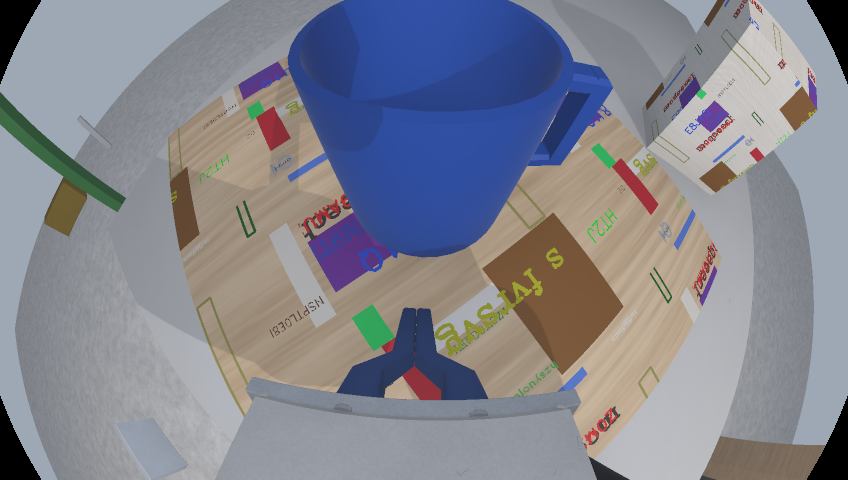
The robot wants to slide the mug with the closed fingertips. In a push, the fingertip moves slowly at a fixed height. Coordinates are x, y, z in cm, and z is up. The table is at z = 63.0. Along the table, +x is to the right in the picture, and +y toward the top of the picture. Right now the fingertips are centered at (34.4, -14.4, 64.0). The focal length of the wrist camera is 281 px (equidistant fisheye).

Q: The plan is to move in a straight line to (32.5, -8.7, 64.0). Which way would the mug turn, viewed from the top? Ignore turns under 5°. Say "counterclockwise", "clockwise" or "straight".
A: clockwise

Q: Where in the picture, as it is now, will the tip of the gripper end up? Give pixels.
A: (378, 196)

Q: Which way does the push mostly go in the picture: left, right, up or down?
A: up

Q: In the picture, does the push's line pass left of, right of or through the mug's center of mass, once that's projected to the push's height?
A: Left of it
